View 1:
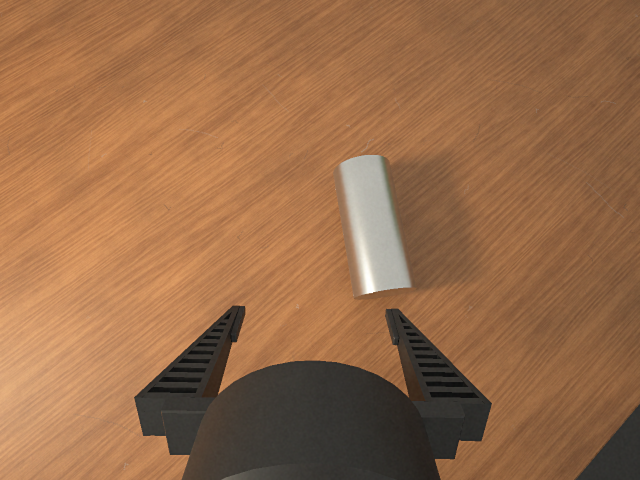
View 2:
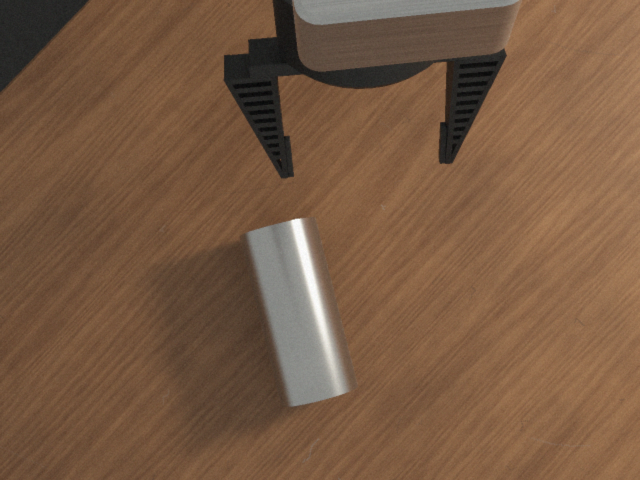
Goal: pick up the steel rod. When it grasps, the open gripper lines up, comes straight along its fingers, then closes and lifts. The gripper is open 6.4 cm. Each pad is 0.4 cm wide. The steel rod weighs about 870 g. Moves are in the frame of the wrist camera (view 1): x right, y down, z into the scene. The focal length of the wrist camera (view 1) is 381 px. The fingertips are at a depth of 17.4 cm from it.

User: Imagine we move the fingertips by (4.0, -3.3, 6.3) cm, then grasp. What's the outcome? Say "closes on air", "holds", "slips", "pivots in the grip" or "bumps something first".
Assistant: slips

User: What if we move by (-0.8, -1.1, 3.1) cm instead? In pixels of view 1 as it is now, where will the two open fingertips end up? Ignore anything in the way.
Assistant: (242, 277) and (361, 280)

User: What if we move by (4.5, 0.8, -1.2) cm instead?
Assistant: (345, 332) and (495, 335)

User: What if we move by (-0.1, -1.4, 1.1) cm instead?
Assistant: (247, 277) and (378, 279)

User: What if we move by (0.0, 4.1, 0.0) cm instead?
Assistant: (245, 399) and (385, 402)
